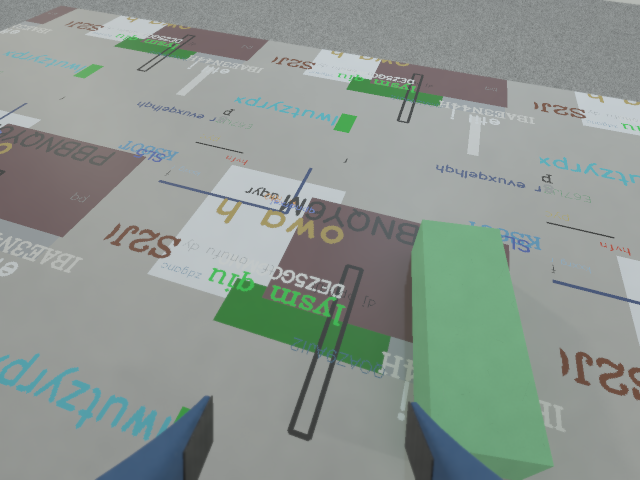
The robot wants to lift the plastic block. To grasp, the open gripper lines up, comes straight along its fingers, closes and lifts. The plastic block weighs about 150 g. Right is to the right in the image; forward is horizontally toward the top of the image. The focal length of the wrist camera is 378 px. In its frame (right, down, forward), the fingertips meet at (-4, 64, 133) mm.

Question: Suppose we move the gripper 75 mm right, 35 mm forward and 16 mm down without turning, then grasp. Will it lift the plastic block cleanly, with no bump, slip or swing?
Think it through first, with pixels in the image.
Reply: Open fingertips: (401, 346) and (552, 351)
Their height above the table: 30 mm
Way in: clear.
The fingers overlap it by 11 mm from their tips.
Width at the pads: 46 mm
Once gripped, the pads press on it about 10° from head-on.
Weight: about 150 g
Center of mass: (463, 329)
The pads can hold that.
Answer: Yes.
